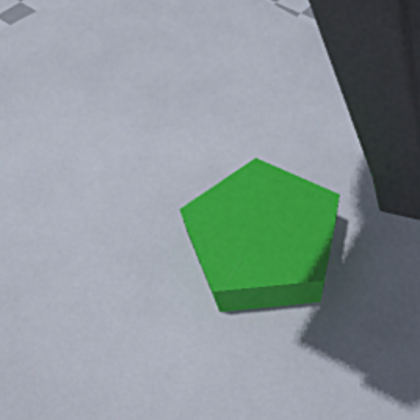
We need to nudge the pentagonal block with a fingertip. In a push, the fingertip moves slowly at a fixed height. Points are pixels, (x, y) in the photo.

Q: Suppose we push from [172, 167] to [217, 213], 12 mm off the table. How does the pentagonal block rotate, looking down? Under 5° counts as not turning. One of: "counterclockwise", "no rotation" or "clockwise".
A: counterclockwise
